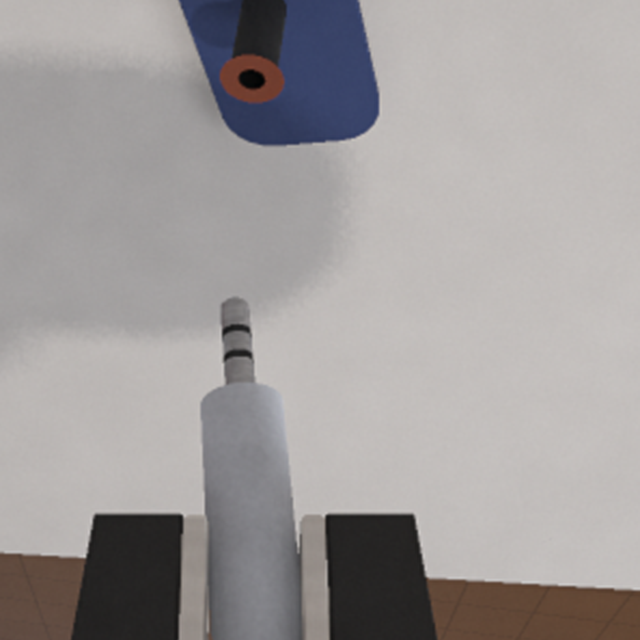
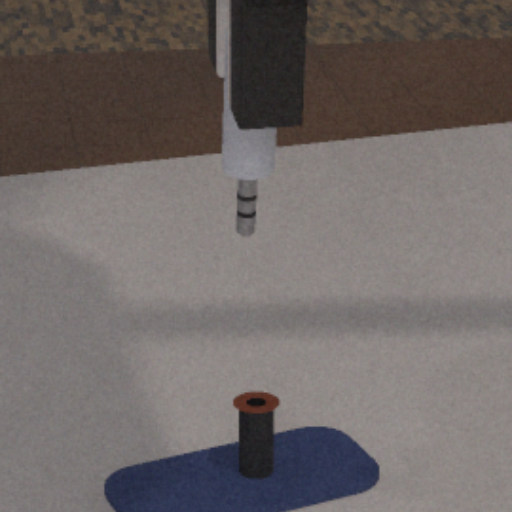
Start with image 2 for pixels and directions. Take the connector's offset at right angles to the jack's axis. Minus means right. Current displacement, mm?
2.0 mm
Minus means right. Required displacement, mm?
-2.0 mm
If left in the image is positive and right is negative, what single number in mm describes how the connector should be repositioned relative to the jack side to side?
-2.0 mm
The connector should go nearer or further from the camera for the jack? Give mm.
Further, 2.6 mm.
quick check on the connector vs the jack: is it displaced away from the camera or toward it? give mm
toward the camera, 2.6 mm
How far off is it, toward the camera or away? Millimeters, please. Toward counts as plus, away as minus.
+2.6 mm
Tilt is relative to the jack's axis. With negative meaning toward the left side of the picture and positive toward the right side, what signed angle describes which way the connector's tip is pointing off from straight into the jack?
-2°
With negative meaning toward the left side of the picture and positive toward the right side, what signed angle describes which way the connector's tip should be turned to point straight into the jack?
+2°
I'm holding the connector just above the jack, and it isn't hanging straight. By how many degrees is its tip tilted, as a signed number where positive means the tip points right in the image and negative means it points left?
-2°
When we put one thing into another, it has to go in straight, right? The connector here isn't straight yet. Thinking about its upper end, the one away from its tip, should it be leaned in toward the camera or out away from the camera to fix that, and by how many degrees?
Out away from the camera, 11 degrees.
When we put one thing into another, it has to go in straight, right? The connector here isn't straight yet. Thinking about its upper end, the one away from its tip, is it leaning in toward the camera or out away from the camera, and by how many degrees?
In toward the camera, 11 degrees.
